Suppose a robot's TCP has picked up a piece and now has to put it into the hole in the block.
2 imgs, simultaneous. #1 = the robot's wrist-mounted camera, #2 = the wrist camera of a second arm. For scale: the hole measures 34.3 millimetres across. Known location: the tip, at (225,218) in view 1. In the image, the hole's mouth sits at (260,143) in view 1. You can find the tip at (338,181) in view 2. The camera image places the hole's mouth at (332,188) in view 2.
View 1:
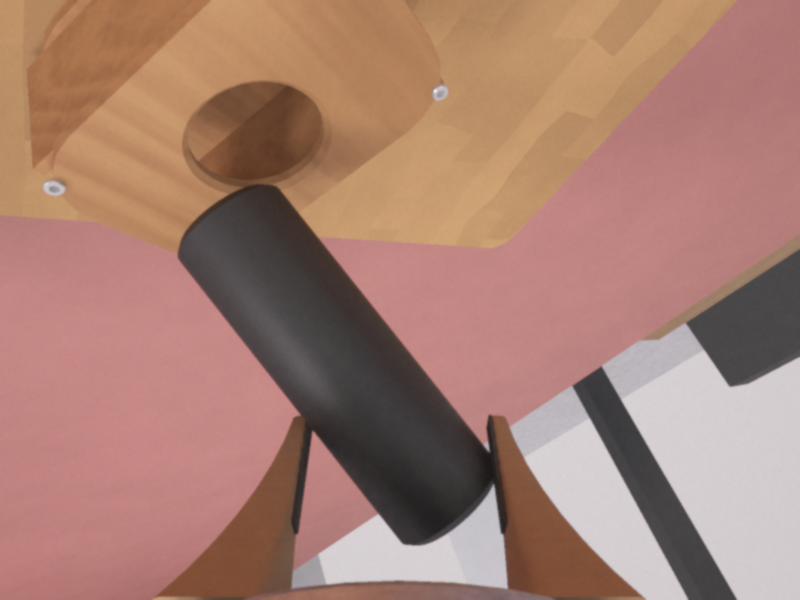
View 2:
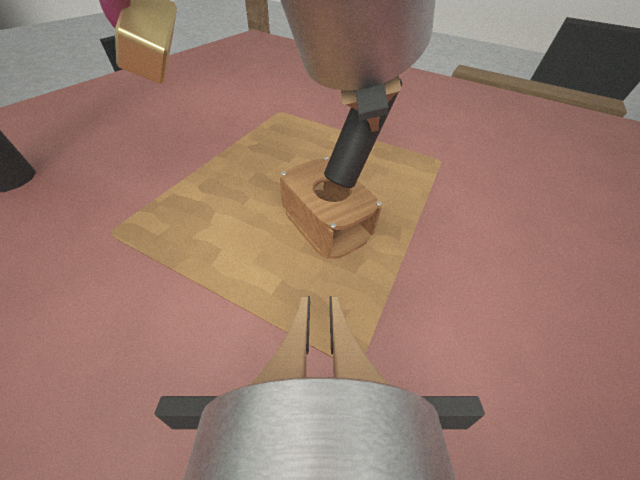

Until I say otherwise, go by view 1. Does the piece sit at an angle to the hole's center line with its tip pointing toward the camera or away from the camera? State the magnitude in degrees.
21.5° toward

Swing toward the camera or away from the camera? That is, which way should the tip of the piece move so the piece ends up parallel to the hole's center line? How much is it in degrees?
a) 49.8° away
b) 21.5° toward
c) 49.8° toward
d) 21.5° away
d

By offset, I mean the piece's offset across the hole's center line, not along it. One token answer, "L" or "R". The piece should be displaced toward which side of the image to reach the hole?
R

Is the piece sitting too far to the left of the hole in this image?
Yes

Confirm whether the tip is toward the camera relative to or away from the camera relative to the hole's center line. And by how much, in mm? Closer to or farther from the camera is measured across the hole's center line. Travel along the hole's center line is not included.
3 mm away

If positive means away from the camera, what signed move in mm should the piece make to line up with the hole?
-3 mm

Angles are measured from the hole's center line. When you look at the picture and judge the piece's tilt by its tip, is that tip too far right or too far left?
The tip is too far left.

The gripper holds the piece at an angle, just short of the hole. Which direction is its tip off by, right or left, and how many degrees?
Left, 21.2 degrees
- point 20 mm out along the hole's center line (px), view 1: (279,202)
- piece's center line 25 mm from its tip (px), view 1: (290,300)
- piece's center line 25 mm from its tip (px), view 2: (350,153)
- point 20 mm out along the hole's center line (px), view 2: (334,170)
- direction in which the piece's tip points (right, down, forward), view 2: [-0.38, 0.83, 0.41]
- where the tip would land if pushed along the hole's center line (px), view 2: (336,197)
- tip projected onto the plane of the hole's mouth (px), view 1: (211,164)

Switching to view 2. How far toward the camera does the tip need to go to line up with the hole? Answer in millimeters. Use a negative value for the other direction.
-13

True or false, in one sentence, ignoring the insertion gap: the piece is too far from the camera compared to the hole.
False, it is not too far from the camera.
